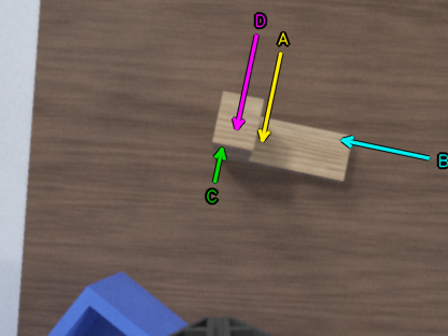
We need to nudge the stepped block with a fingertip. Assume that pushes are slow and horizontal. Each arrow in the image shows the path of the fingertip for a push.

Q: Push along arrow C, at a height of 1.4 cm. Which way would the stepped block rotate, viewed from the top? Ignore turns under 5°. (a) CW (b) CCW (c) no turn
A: a
